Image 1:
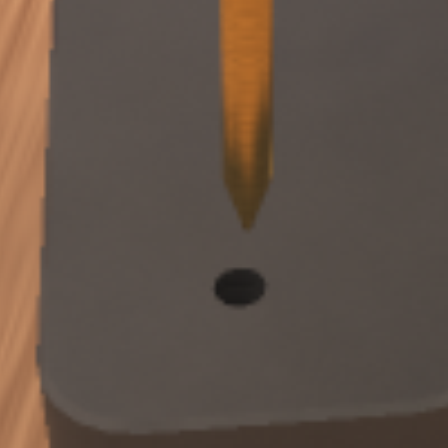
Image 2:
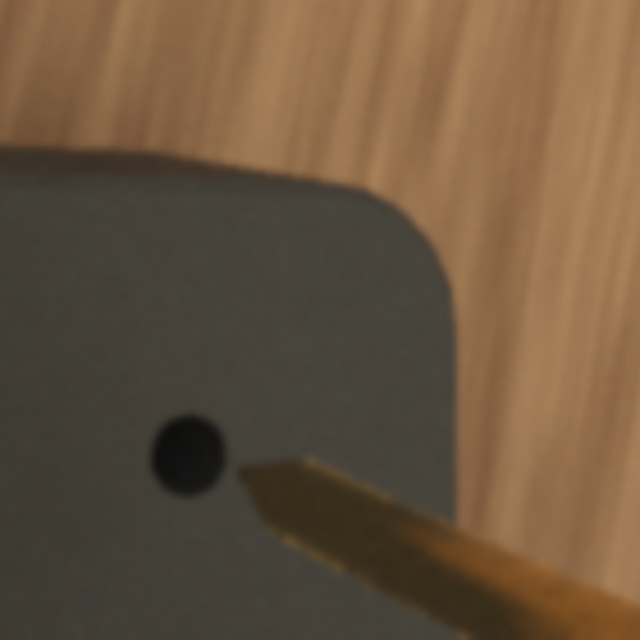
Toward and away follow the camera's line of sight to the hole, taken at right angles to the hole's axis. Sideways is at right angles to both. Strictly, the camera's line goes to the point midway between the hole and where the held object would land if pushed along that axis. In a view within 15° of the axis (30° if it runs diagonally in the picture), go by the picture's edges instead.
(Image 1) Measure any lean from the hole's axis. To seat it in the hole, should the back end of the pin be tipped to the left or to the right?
left
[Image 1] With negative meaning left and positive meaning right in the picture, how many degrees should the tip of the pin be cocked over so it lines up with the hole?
2°
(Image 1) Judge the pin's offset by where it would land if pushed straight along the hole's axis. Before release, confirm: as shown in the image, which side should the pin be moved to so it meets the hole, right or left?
Left
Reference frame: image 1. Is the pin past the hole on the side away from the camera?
No
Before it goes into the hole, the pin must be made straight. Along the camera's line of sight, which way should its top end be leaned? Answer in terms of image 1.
Toward the camera
